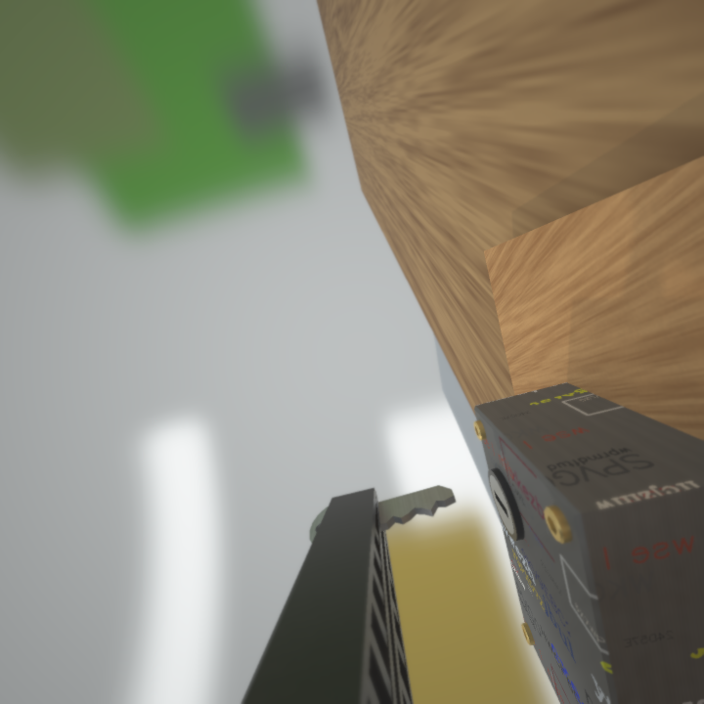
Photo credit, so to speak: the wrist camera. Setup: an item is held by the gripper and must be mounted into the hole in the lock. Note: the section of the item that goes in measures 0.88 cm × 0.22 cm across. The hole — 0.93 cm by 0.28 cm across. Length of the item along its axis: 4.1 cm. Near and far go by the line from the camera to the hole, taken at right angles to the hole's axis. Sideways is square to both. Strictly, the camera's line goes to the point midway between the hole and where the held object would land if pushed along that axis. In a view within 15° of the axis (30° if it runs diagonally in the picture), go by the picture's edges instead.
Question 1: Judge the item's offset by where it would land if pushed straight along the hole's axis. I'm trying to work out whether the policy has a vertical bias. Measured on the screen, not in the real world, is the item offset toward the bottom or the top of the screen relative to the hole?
Top
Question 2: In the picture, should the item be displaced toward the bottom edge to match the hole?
Yes
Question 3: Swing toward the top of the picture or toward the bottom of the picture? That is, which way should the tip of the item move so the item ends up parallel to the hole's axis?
down
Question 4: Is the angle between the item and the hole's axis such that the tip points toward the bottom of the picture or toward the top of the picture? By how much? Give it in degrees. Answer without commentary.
up, 2 degrees
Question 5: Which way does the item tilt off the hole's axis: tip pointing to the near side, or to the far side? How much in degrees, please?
near side, 2 degrees
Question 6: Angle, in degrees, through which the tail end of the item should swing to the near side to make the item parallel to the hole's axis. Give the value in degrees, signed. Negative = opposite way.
2
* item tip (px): (454, 495)
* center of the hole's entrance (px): (501, 503)
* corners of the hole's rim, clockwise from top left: (493, 489), (506, 509), (509, 519), (495, 498)
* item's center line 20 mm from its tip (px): (383, 515)
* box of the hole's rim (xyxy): [493, 489, 509, 519]
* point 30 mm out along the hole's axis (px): (392, 528)
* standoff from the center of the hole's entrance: 1.1 cm
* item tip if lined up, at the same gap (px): (459, 513)
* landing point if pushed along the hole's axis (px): (496, 485)
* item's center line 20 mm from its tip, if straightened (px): (382, 512)
